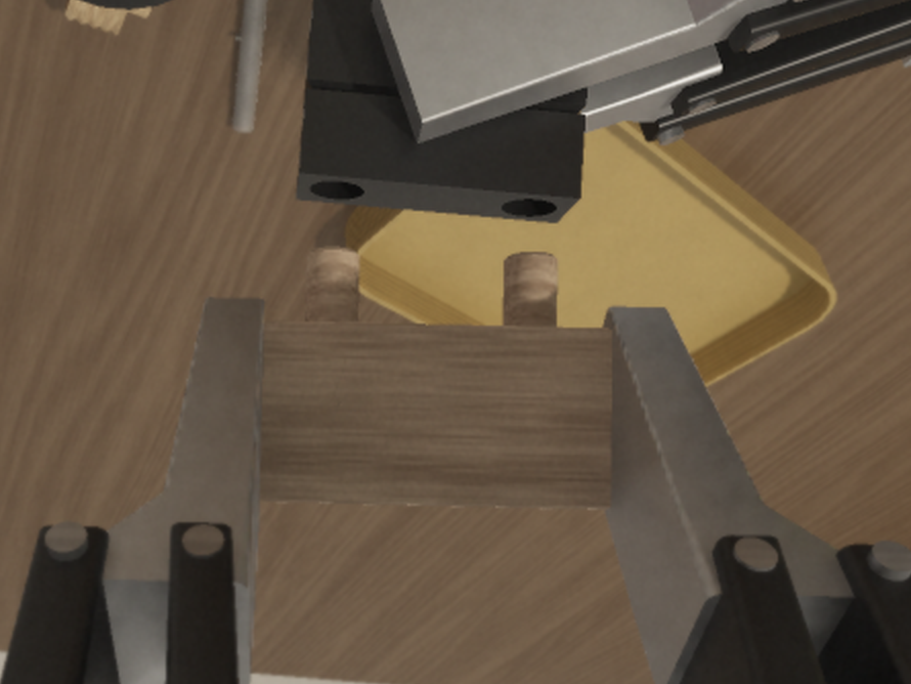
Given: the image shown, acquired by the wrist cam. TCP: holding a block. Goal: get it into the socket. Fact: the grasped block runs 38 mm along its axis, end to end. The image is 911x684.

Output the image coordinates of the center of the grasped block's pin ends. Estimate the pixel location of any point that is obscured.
(431, 254)
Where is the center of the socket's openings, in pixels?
(433, 199)
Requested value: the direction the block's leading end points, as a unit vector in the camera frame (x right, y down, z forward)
[0.02, -1.00, 0.04]
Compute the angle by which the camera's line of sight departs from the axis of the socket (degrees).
71
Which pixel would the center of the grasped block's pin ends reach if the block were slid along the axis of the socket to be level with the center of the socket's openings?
(436, 194)
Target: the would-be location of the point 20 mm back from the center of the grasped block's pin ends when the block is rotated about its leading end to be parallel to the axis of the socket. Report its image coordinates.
(422, 384)
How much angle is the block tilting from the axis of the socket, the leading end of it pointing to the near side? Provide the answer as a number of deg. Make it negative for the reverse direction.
2
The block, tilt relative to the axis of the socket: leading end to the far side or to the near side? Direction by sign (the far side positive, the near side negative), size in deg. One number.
-2
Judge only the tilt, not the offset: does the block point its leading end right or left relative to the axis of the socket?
left
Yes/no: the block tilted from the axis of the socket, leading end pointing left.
yes
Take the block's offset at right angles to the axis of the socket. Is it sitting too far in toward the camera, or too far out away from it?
Too far in toward the camera
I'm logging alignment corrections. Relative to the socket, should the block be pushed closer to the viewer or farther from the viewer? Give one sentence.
It should be pushed farther from the viewer.
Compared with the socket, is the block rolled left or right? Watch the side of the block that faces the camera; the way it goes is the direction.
left
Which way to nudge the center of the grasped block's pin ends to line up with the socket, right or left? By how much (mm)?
0 mm
